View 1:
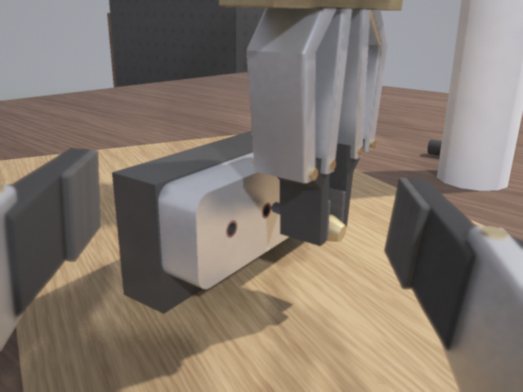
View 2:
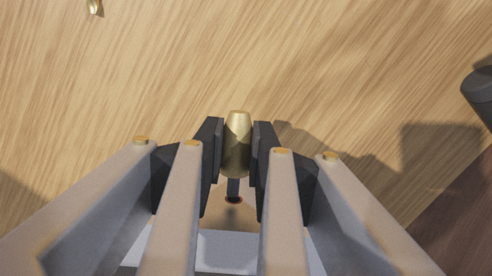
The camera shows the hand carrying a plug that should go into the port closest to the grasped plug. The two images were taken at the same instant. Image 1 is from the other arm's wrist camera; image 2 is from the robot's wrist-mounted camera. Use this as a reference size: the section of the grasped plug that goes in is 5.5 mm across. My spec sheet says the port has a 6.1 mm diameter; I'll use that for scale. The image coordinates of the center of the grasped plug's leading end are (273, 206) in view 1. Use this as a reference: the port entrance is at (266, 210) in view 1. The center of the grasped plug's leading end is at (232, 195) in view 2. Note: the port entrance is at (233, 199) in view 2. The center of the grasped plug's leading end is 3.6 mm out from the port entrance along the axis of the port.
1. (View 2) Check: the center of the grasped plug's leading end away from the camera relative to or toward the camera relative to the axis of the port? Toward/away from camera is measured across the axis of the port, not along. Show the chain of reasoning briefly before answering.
View 2: tip at (232, 195), port at (233, 199)
View 1: tip at (273, 206), port at (266, 210)
Let g be the gap along the axis, d the offset away from view 2's camera, and s the offset to the right in view 2
s ≈ -0.7 mm
In view 2 it looks 1.4 mm out along the axis: 0.84 g + 0.55 d = 1.4
In view 1 it looks -3.0 mm across the axis (down is positive): 0.9 d + 0.44 s = -3.0
Solving: g = 3.6 mm, d = -3.0 mm
Answer: toward
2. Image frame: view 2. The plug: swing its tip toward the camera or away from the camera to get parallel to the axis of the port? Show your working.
If it were straight, the plug would be seen about 57° from end-on
It's seen about 64° from end-on
Its tail end leans 64 - 57 = 7° away from the camera, so its tip points toward the camera
Answer: away
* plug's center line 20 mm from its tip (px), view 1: (308, 220)
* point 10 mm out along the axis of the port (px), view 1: (283, 215)
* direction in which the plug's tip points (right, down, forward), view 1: [-0.81, -0.32, 0.49]
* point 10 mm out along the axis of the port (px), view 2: (235, 180)
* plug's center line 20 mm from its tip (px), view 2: (236, 153)
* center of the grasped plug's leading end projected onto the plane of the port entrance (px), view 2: (231, 202)
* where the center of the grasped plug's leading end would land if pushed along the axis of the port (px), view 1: (267, 204)
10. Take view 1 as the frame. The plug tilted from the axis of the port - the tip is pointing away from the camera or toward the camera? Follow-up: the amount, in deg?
3 degrees toward
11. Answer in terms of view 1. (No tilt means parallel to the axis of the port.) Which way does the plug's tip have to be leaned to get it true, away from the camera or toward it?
Away
